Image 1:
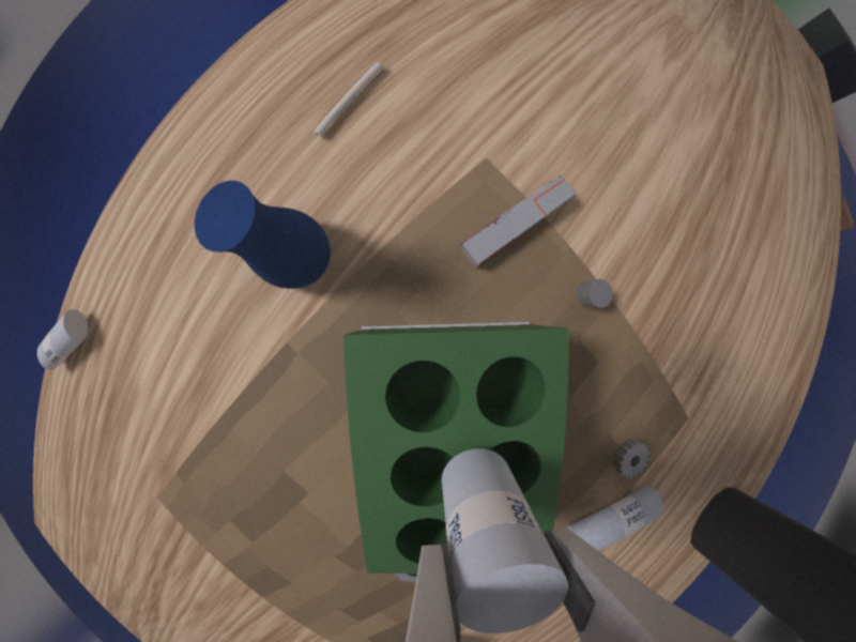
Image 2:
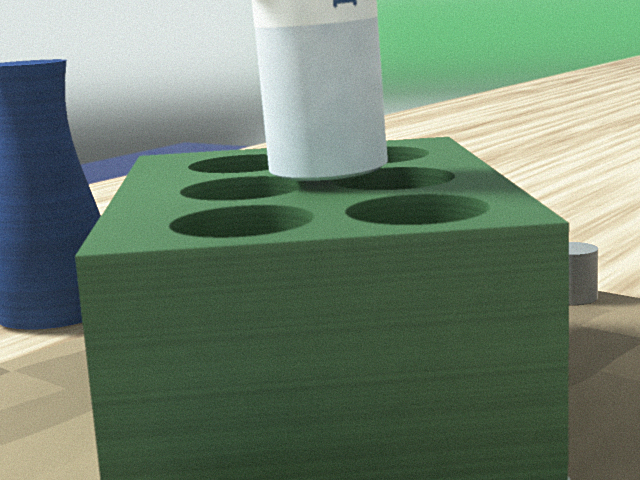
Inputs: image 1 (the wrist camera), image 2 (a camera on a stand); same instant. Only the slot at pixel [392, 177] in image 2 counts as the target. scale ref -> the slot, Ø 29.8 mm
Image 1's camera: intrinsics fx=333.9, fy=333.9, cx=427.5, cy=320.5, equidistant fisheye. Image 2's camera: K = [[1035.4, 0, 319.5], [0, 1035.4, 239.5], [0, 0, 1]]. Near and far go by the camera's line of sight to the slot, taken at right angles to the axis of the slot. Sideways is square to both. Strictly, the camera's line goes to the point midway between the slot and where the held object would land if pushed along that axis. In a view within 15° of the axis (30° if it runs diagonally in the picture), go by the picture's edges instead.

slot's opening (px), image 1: (509, 471)
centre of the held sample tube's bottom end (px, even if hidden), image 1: (475, 477)
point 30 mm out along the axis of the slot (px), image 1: (530, 507)
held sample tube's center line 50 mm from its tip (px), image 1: (498, 555)
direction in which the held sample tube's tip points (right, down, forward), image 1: [-0.01, -0.04, 1.00]
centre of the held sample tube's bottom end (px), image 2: (328, 169)
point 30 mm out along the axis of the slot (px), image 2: (388, 51)
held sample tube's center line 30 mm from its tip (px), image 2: (318, 42)
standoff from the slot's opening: 3 mm
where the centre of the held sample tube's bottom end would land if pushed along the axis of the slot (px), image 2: (329, 181)
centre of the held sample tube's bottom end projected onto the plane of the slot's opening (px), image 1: (474, 474)
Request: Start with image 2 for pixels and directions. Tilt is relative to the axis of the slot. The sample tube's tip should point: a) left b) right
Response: a
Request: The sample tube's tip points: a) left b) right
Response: b
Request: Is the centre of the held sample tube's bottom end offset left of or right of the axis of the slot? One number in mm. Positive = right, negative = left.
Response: -15
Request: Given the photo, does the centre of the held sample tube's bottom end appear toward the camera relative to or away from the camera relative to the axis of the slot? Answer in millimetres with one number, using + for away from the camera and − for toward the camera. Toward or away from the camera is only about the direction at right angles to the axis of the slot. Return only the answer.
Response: -1
